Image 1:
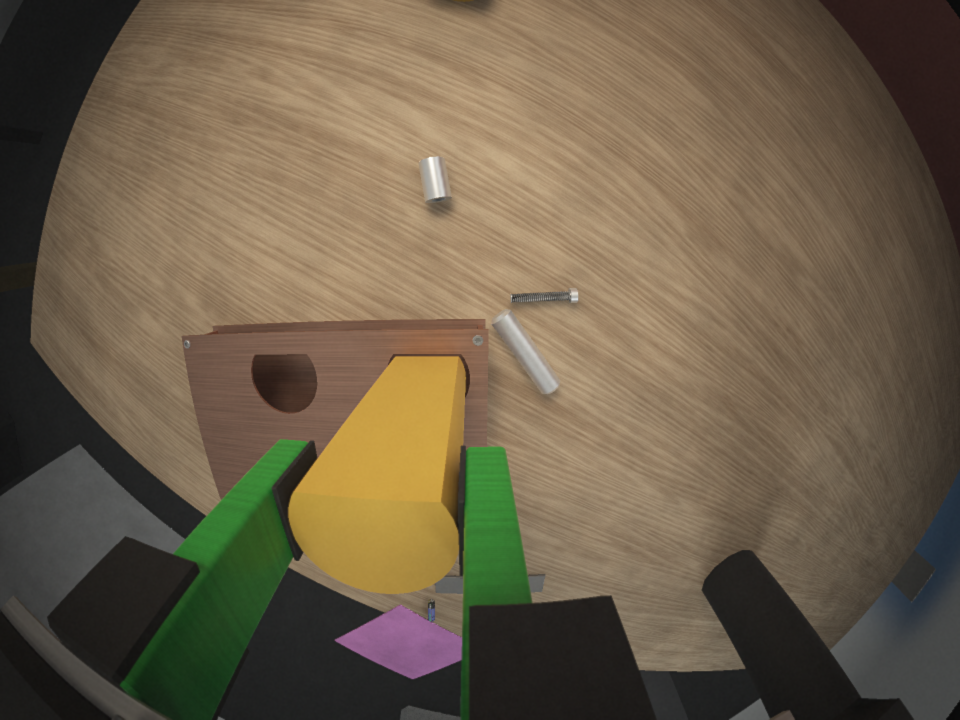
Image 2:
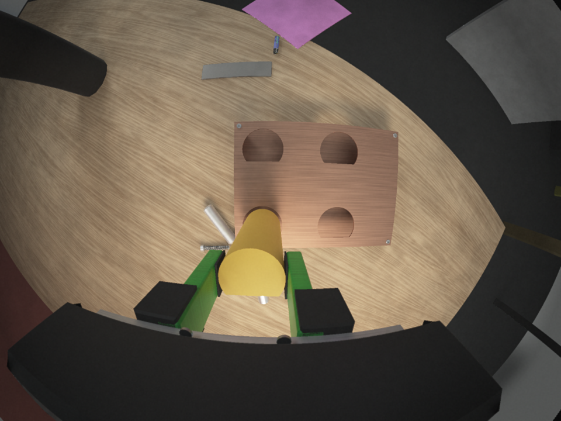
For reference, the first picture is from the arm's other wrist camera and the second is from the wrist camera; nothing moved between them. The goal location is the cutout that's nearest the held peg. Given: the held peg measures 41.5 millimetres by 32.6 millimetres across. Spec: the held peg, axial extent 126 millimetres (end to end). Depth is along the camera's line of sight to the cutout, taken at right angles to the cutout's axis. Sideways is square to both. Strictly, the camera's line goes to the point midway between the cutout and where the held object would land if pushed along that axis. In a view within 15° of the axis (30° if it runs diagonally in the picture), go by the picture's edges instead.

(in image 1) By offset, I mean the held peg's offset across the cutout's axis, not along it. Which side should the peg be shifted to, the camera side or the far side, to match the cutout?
The far side, 1 mm.
